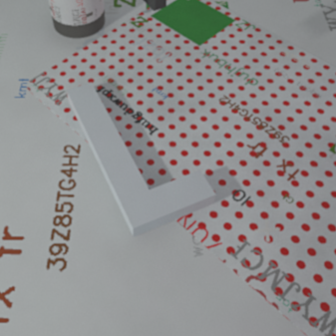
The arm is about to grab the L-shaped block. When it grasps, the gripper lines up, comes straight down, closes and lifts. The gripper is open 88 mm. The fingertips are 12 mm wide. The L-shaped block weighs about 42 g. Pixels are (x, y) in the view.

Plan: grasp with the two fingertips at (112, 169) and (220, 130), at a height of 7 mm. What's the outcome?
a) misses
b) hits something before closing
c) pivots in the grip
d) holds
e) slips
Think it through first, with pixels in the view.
Way in: a finger hits the L-shaped block at (107, 175).
Answer: b
